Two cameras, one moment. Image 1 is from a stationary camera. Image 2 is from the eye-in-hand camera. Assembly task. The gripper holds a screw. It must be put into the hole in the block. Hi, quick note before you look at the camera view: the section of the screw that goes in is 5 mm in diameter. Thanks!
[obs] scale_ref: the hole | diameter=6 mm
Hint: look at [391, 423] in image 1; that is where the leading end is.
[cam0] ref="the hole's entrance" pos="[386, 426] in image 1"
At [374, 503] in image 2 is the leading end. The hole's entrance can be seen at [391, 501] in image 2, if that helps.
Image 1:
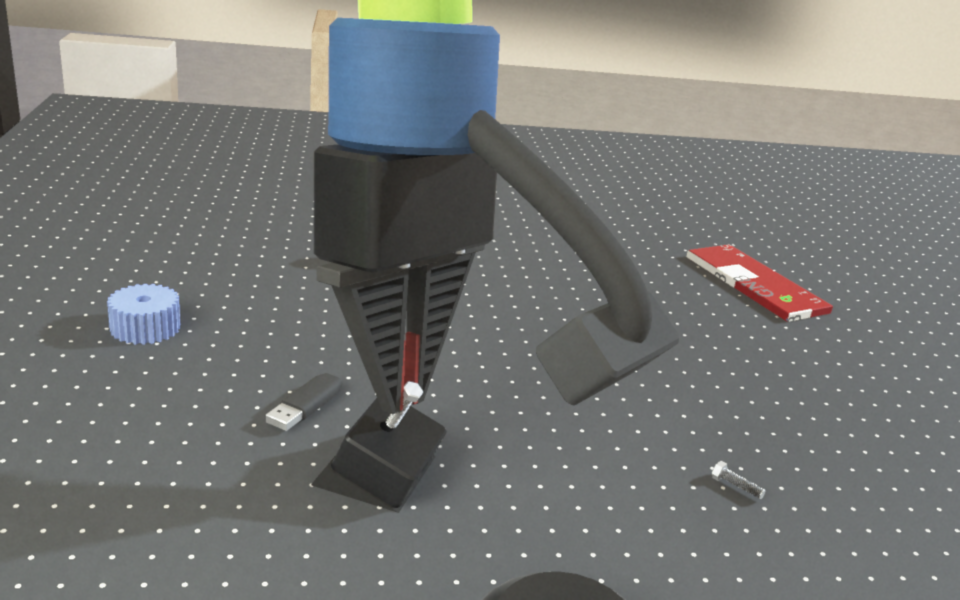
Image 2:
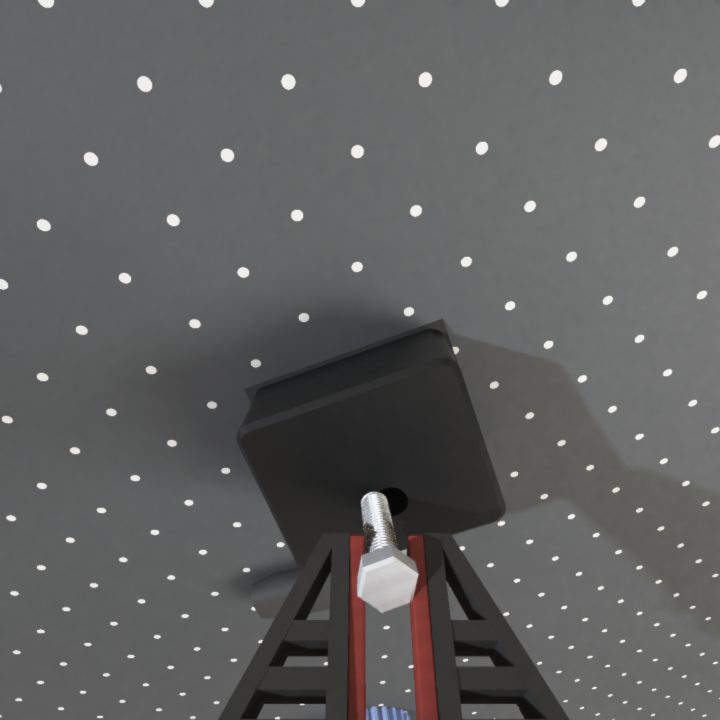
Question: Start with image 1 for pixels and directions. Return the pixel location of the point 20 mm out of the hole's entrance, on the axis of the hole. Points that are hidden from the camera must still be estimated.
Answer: [403, 393]
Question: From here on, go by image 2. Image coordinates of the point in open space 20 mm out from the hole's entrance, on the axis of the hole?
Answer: [398, 579]
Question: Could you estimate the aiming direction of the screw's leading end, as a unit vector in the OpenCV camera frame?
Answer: [-0.05, -0.23, 0.97]
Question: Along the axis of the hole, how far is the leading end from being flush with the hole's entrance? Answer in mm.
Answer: 0.4 mm
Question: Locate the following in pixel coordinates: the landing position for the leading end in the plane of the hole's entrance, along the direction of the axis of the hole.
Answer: [374, 502]
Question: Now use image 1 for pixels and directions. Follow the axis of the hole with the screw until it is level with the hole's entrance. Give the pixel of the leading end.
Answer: [391, 424]
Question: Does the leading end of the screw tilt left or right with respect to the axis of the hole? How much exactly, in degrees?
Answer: 3.7° left
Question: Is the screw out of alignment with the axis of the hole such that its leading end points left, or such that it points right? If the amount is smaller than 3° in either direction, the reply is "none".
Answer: left
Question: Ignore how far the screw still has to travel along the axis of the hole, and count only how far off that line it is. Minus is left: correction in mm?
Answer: -1.3 mm
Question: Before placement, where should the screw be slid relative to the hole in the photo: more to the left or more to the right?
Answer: It should be slid more to the left.
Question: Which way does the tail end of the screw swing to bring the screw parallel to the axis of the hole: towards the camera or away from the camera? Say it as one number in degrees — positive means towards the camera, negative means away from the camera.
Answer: -5.4
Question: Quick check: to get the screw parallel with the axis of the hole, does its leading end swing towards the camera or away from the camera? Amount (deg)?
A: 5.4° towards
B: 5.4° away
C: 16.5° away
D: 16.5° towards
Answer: A
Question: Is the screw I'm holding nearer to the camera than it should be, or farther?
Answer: It's farther than it should be.
